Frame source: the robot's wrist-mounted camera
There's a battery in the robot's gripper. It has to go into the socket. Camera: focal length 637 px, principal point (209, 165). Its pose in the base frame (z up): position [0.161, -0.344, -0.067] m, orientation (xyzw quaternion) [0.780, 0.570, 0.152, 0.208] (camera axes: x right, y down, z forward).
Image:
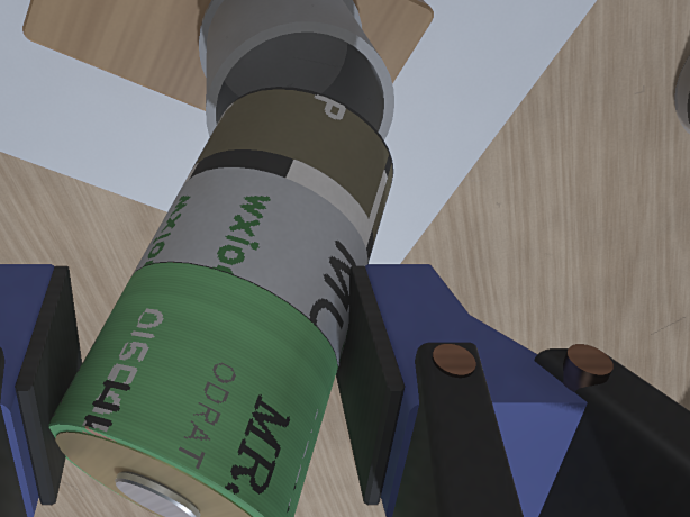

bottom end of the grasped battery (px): (302, 155)
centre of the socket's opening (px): (299, 113)
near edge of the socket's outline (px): (278, 36)
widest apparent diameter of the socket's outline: 170 px
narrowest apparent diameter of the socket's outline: 150 px
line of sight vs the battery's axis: 49°
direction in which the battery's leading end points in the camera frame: [0.38, -0.70, 0.60]
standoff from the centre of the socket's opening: 16.3 mm
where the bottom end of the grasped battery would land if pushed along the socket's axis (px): (292, 117)
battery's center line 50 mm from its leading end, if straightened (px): (357, 366)
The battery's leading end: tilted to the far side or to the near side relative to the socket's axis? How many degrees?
near side, 12°
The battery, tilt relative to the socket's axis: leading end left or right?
right
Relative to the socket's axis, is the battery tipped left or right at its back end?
left
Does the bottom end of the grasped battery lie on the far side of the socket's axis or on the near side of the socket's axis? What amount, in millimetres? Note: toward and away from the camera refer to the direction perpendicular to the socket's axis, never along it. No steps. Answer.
far side, 0.4 mm
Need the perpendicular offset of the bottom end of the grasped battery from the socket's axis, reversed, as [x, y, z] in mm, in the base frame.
[-0.4, 1.6, 0.0]
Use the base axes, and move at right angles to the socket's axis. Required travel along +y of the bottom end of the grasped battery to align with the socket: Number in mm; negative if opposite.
1.6
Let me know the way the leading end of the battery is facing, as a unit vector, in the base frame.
[-0.18, 0.46, -0.87]
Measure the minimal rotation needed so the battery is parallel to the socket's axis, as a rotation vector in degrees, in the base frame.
[-28, -11, 0]
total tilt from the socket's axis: 30°
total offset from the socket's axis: 1.6 mm
